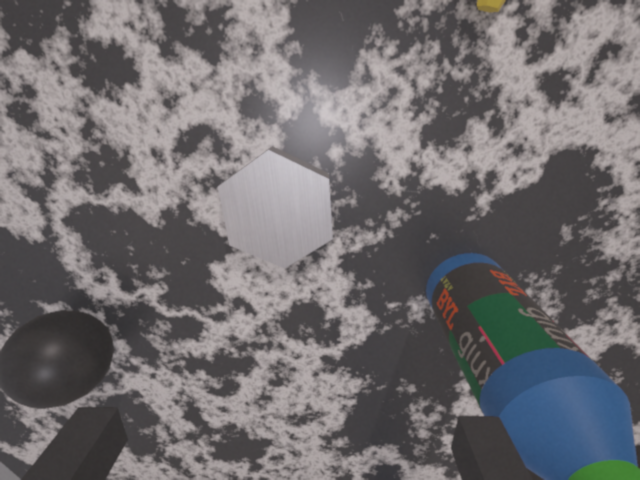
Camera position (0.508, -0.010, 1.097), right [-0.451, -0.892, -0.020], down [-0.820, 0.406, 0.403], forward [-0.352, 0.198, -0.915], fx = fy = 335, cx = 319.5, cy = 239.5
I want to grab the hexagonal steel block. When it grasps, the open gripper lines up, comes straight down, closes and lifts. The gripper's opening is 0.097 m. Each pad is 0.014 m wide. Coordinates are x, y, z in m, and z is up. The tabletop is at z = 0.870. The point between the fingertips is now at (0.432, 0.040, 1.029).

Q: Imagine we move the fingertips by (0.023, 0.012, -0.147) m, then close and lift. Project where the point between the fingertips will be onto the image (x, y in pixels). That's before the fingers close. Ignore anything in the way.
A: (278, 212)

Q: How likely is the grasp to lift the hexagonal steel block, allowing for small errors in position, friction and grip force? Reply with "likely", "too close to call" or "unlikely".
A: likely

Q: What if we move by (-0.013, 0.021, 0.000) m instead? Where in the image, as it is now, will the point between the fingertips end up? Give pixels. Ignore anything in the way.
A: (252, 468)

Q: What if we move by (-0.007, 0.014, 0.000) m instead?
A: (260, 450)

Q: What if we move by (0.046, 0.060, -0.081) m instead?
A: (156, 256)

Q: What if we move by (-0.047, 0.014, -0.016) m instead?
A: (319, 473)

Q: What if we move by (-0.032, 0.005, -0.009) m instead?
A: (320, 461)

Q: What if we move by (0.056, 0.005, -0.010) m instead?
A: (175, 264)

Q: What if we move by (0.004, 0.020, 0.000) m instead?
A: (223, 435)
